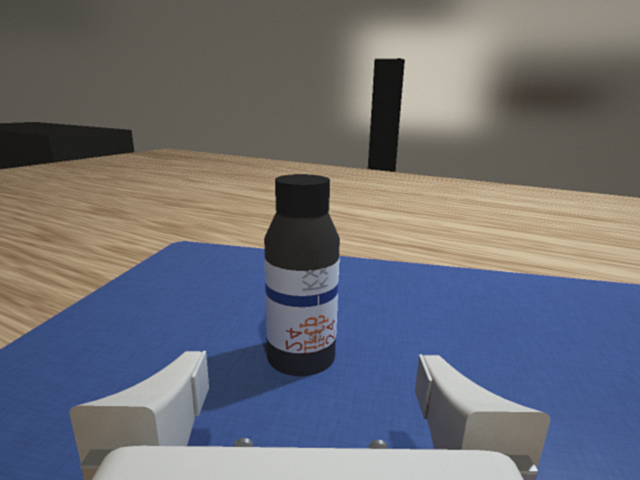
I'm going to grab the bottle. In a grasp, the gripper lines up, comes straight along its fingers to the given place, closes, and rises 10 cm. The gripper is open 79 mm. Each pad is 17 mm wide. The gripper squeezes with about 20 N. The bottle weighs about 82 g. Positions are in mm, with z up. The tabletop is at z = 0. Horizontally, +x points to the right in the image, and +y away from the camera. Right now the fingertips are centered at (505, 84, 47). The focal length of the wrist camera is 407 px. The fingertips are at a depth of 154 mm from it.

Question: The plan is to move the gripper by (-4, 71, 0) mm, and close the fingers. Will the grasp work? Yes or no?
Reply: Yes
